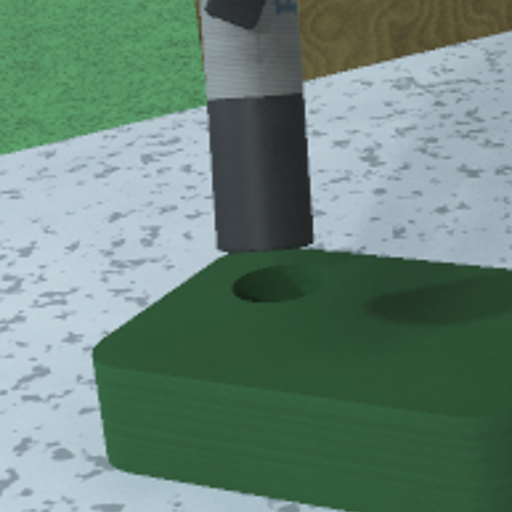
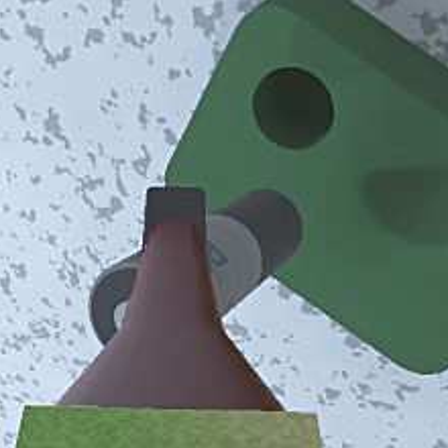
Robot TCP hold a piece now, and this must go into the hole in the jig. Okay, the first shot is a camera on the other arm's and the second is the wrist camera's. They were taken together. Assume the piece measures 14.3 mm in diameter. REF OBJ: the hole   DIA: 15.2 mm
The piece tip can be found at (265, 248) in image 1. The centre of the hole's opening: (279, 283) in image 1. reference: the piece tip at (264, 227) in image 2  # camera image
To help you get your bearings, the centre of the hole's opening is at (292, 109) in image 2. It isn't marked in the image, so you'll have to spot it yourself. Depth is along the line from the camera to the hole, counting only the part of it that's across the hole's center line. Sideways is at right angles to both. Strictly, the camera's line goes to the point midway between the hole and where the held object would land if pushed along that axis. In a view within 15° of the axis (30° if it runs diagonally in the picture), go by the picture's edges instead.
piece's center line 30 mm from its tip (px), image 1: (251, 43)
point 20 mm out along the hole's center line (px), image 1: (265, 163)
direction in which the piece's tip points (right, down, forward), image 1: [0.07, 1.00, -0.02]
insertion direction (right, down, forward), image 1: [0.09, 0.96, 0.27]
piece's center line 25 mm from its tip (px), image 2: (211, 264)
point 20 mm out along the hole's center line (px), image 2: (248, 158)
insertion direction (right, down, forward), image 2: [0.46, -0.59, 0.67]
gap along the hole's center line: 1.26 cm
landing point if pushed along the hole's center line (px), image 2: (289, 195)
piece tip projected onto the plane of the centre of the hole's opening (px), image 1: (275, 327)
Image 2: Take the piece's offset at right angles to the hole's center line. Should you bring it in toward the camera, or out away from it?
In toward the camera
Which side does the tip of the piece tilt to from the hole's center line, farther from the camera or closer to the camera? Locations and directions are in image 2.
farther
